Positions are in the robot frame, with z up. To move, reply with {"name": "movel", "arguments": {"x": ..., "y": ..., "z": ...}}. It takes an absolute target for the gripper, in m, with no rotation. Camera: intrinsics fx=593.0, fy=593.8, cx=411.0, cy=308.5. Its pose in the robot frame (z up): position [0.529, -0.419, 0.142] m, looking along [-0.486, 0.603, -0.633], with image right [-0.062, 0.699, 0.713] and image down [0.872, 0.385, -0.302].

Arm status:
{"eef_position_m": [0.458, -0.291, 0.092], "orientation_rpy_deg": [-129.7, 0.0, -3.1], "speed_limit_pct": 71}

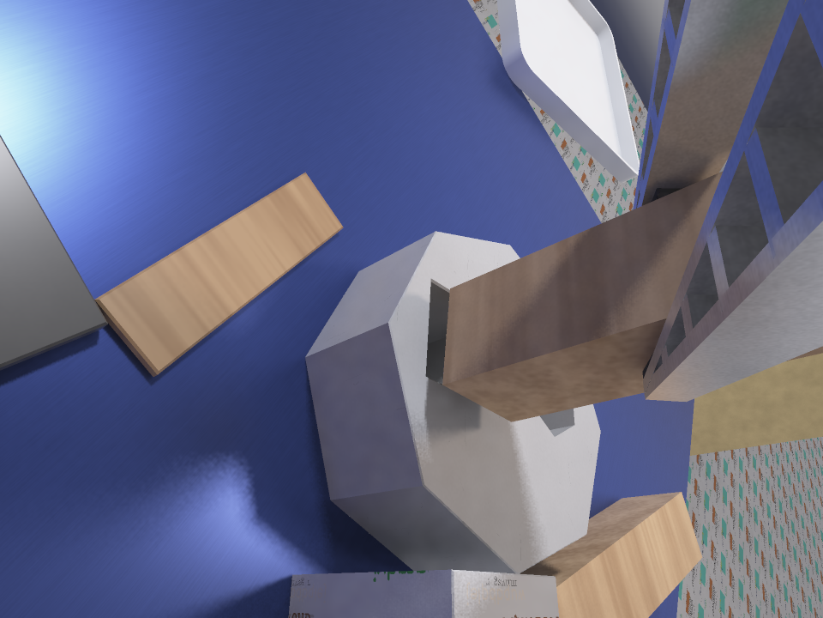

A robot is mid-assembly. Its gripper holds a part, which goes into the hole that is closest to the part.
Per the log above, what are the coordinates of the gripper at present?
[0.458, -0.291, 0.092]

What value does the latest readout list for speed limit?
71%
